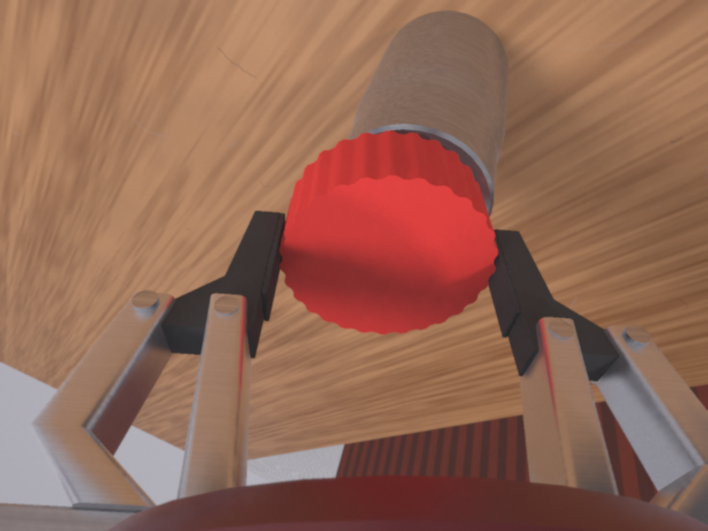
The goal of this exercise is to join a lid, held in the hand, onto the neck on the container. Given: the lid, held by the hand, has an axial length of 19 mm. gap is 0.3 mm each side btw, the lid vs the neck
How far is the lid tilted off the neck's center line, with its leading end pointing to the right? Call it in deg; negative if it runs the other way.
-12.4
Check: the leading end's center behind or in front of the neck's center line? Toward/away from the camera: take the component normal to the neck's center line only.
Behind
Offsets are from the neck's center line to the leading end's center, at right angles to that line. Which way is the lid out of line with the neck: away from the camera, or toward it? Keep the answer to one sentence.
It is out of line away from the camera.
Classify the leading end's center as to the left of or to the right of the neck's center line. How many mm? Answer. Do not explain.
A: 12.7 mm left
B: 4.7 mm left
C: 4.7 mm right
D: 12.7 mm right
B
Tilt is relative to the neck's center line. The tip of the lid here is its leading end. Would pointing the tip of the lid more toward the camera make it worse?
No
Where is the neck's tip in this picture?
[408, 200]
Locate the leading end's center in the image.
[384, 219]
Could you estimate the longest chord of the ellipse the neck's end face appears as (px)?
158 px
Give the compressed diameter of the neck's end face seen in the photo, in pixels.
123 px
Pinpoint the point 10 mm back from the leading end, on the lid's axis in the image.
[385, 243]
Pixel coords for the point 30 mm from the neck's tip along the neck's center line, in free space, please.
[386, 279]
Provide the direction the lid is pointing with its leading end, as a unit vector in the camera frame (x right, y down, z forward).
[0.03, -0.69, 0.72]
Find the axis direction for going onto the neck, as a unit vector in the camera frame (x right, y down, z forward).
[0.26, -0.72, 0.64]
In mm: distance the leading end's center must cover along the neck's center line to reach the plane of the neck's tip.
9.2 mm
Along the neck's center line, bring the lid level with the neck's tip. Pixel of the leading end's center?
[391, 198]
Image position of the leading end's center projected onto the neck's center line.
[402, 221]
